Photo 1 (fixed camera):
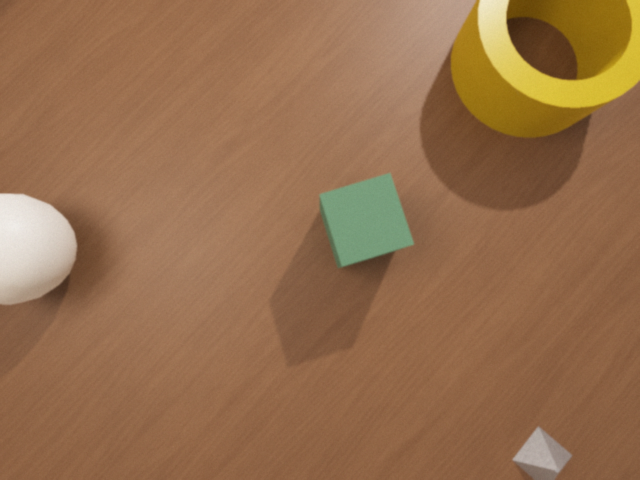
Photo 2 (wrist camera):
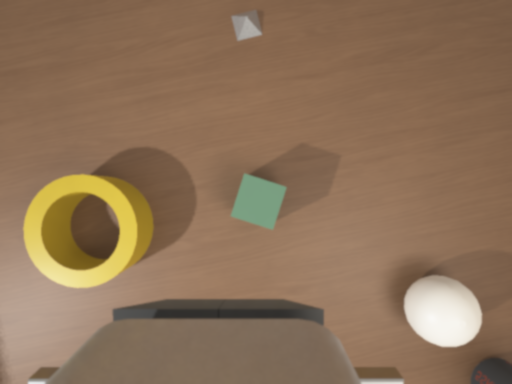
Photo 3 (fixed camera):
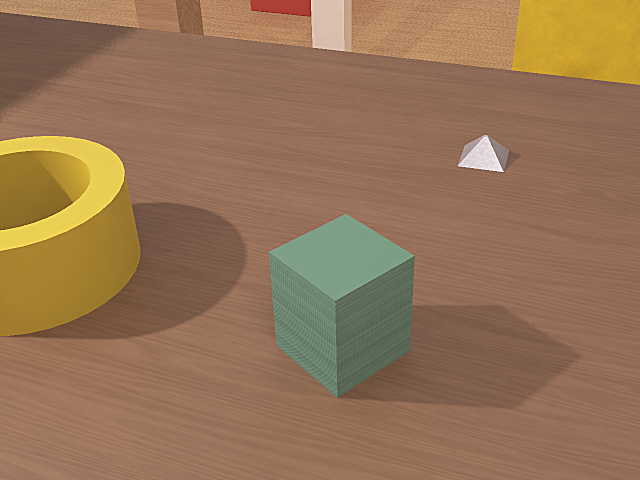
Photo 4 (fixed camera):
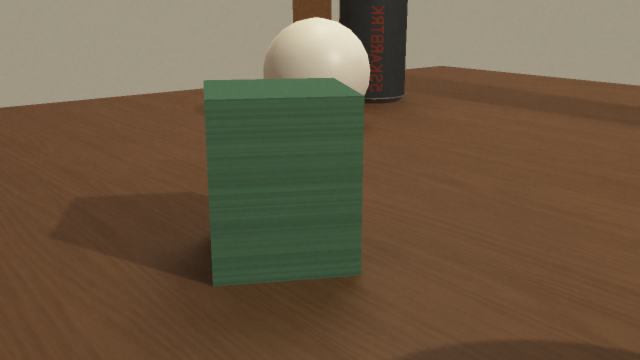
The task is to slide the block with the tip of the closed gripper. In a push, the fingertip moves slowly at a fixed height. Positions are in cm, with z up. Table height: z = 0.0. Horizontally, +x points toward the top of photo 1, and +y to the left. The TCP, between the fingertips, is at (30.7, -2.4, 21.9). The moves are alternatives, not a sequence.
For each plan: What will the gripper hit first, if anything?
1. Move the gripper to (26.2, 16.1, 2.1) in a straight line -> The ball
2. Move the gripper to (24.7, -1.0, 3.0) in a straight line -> The block
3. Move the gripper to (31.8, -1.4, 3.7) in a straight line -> Nothing
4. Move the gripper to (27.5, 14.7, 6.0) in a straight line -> Nothing
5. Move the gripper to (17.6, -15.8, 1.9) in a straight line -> Nothing
